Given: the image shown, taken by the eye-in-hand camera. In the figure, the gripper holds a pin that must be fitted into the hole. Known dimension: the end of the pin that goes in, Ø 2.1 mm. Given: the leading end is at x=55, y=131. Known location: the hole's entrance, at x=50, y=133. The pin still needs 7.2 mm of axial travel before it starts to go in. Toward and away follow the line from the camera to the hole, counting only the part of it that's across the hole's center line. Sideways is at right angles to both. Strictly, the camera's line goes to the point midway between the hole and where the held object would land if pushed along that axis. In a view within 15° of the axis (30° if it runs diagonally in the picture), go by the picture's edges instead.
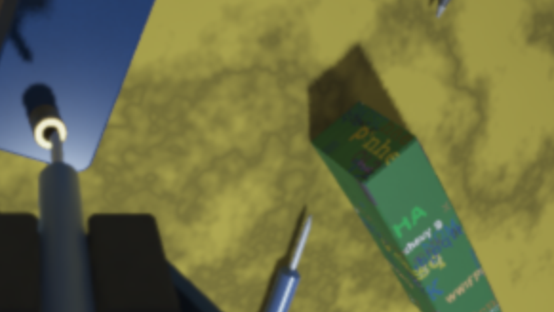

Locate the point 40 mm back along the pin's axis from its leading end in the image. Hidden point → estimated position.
x=64, y=261
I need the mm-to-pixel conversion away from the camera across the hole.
5.1
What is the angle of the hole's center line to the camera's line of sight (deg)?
20°
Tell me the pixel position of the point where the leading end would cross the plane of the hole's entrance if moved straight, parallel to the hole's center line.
x=50, y=119
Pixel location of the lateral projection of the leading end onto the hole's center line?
x=56, y=146
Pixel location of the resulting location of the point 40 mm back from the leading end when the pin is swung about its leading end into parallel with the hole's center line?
x=99, y=231
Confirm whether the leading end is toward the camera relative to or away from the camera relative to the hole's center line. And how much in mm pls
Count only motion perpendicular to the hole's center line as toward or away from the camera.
Toward, 3 mm
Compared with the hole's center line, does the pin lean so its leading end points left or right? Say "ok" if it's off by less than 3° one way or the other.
Right
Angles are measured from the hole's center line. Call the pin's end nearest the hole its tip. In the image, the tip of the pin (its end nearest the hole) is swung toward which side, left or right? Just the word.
right
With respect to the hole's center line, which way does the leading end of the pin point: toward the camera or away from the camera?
Toward
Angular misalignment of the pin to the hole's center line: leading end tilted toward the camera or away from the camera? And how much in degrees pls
Toward, 3°
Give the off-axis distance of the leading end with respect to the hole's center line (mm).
3 mm
